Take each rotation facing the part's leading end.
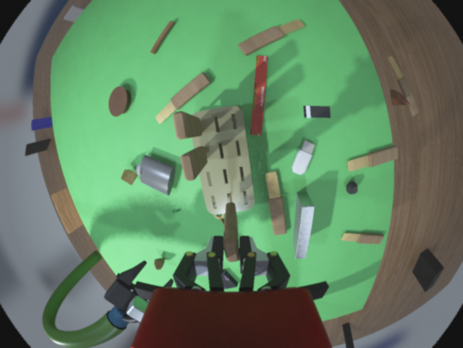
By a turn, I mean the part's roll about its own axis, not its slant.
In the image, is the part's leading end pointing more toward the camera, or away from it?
away

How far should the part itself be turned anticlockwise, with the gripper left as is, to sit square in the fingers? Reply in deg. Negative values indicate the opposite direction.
8
